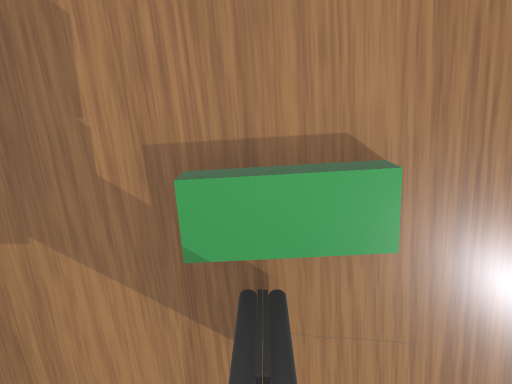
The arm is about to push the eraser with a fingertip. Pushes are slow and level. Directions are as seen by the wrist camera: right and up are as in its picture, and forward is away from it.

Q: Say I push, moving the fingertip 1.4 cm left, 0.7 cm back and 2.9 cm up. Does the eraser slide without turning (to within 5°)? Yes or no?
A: No

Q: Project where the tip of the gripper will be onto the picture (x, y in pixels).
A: [210, 226]

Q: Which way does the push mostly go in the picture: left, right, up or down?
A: up

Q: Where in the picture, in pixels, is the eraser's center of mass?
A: [286, 210]
